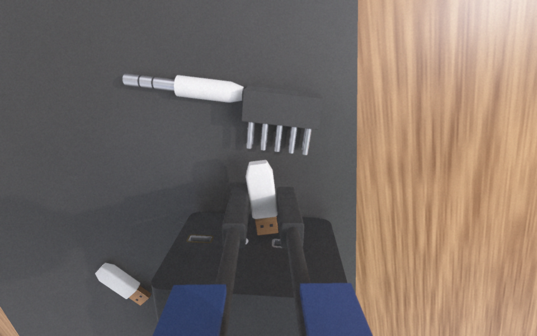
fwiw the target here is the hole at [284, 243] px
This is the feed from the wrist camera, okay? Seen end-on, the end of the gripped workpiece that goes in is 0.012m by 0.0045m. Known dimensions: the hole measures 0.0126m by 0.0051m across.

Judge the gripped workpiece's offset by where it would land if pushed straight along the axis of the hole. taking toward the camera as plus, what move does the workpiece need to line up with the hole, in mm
+3 mm
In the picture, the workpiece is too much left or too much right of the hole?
Too much left
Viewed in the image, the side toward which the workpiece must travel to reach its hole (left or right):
Right
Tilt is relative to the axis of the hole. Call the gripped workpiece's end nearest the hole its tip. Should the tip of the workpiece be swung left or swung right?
It should be swung left.
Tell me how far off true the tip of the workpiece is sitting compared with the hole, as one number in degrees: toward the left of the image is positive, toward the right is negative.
-9°
